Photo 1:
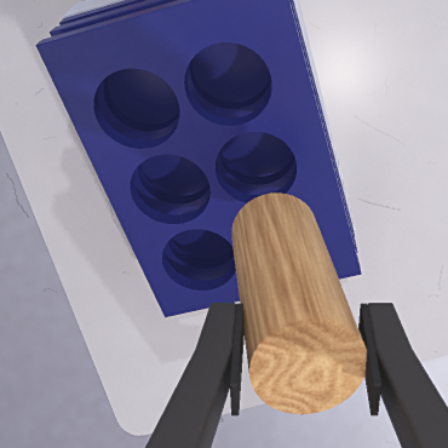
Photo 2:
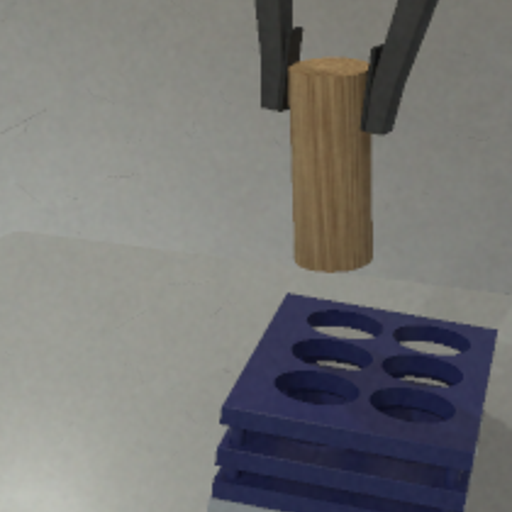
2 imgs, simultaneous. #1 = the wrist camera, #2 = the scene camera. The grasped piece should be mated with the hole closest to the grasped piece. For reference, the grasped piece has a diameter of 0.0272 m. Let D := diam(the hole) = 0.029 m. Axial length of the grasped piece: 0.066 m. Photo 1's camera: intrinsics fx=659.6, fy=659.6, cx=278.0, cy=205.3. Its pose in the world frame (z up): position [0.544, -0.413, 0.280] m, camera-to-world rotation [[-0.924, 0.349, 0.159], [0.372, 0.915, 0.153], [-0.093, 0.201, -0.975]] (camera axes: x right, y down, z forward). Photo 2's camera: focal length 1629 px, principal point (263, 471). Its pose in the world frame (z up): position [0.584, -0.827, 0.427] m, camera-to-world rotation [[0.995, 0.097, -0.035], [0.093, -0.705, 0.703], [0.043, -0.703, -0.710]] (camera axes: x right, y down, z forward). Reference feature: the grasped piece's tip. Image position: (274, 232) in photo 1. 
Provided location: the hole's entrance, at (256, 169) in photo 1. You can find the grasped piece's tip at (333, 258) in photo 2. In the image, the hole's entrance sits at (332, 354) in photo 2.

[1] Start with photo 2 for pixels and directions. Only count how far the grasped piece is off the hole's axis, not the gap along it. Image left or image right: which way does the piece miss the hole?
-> Image left
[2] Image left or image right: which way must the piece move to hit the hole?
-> Image right
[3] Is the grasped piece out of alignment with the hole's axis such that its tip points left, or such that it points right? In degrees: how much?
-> Right, 9°
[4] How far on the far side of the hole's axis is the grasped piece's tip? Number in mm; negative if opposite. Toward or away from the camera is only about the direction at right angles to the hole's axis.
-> 8
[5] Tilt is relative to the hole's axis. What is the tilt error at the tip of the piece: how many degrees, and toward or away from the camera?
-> 2° away from the camera
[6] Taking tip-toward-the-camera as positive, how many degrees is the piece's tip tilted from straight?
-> -2 degrees
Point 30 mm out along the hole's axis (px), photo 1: (253, 213)
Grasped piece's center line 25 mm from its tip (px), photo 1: (285, 273)
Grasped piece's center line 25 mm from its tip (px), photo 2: (332, 189)
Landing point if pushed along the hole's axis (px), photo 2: (321, 344)
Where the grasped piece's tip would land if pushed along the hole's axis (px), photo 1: (275, 183)
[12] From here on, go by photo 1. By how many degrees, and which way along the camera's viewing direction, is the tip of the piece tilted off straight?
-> 6° away from the camera
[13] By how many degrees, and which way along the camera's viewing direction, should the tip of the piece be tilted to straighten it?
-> 6° toward the camera
